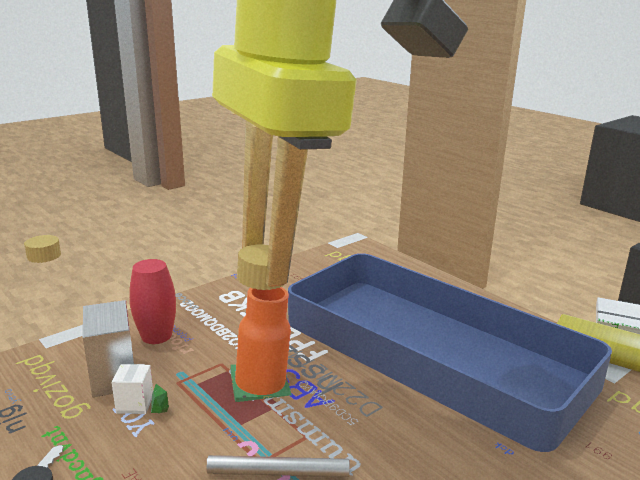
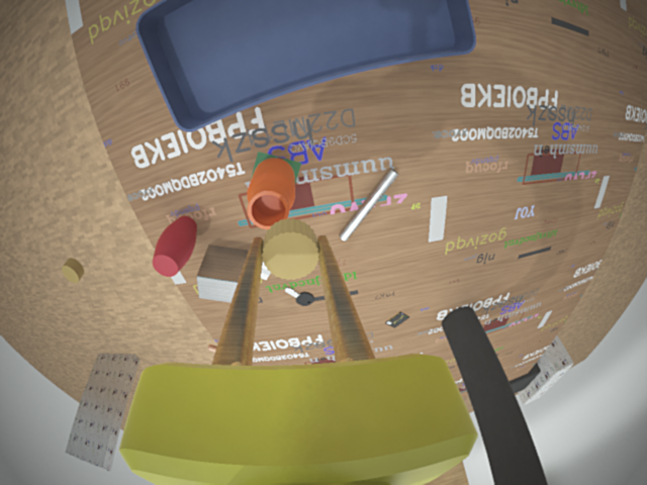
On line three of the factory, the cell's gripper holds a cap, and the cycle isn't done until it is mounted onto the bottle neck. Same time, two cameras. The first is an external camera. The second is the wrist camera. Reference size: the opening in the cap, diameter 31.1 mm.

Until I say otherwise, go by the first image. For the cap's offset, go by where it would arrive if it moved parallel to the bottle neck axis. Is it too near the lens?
Yes
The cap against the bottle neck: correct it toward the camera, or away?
away
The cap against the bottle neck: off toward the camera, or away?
toward the camera
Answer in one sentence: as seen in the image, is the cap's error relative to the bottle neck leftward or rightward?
Its error is leftward.
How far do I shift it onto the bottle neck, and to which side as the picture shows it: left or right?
5.2 mm to the right
